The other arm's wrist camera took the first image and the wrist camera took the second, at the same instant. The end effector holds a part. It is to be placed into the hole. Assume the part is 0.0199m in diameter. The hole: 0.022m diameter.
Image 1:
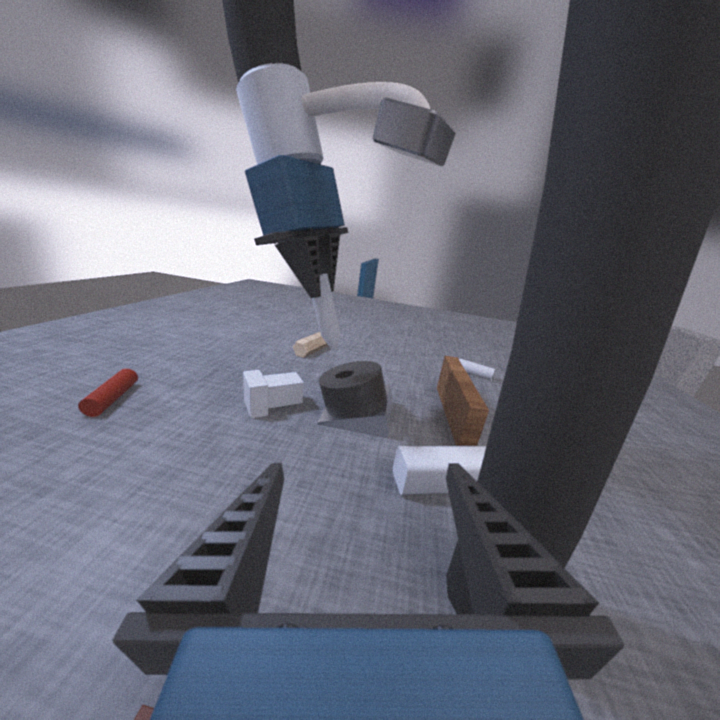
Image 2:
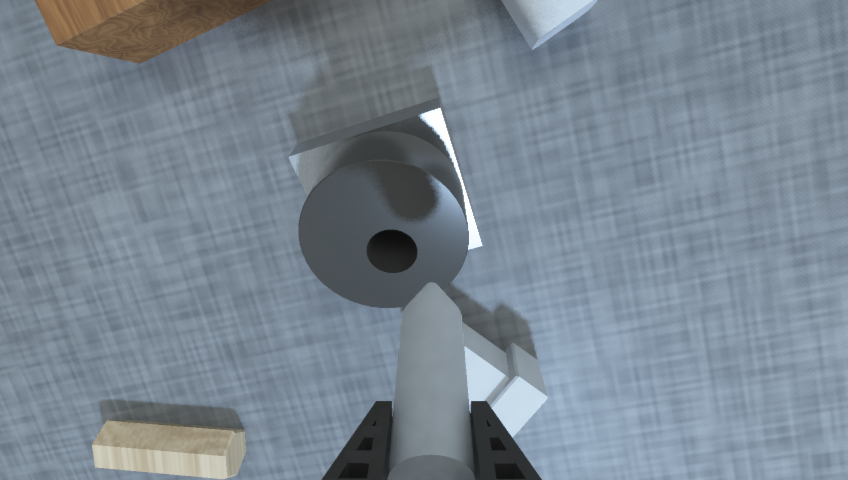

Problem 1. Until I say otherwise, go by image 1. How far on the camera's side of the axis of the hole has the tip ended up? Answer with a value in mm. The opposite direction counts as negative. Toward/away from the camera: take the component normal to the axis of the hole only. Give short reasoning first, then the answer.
Image 1: tip at [334, 349], hole at [344, 374]
Image 2: tip at [431, 287], hole at [391, 251]
Let g be the gap along the axis, d the offset away from image 1's camera, and s the offset to the right in image 1
s ≈ -4.1 mm
In image 1 it looks 26.9 mm out along the axis: 0.93 g + 0.37 d = 26.9
In image 2 it looks 15.8 mm across the axis (right is positive): -0.73 d - 0.68 s = 15.8
Solving: g = 36.0 mm, d = -17.8 mm
Answer: +17.8

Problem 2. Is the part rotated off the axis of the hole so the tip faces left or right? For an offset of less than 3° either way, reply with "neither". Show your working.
Tip at [334, 349]
50 mm back along its center line: [323, 302]
If it were straight, that would be at [323, 302]
The difference has a component of 0.1 px right
At about 1.03 px/mm, that's 0.1 / 1.03 = 0.1 mm
Its tail end leans asin(0.1 / 50) = 0° that way
Answer: neither
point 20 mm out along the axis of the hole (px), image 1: [340, 357]
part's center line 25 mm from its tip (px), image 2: [431, 334]
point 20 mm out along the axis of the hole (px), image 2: [388, 278]
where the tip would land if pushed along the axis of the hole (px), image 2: [431, 238]
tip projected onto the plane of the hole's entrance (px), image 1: [342, 381]
